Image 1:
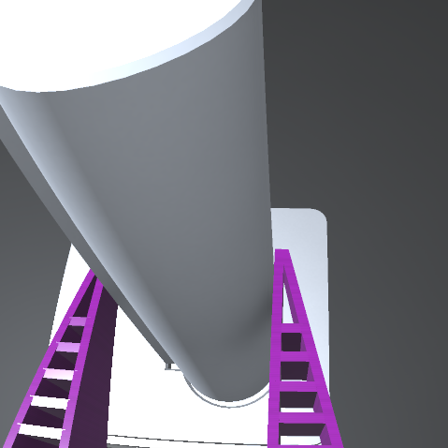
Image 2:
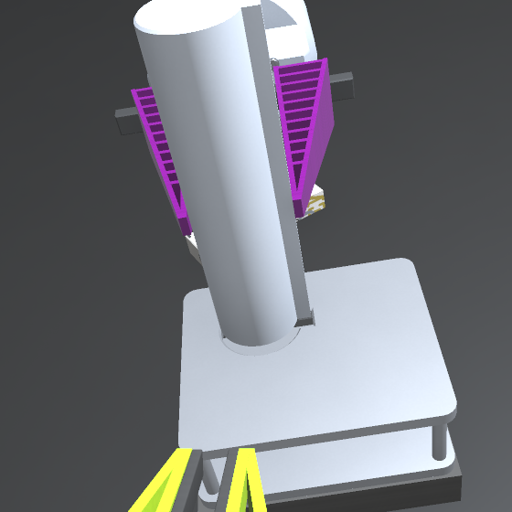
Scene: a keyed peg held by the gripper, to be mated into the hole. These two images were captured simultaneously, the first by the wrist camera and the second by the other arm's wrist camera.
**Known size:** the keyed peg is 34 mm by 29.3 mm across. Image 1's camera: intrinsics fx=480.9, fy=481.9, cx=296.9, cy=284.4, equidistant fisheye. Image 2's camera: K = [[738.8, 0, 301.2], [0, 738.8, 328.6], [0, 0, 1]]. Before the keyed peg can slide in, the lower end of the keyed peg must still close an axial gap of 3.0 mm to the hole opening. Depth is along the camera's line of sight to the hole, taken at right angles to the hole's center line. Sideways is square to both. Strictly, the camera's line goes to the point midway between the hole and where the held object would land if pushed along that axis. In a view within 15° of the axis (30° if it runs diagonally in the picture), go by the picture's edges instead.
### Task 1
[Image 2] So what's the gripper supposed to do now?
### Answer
It's lined up and straight, so push it straight in.
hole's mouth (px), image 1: [231, 357]
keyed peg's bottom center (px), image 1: [230, 354]
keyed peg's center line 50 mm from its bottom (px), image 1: [202, 280]
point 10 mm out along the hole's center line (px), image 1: [227, 347]
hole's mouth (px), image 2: [260, 324]
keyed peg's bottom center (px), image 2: [259, 319]
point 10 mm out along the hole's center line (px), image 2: [255, 305]
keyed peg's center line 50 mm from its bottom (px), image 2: [233, 208]
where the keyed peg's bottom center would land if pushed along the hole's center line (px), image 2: [260, 324]
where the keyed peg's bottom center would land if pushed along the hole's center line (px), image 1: [231, 357]
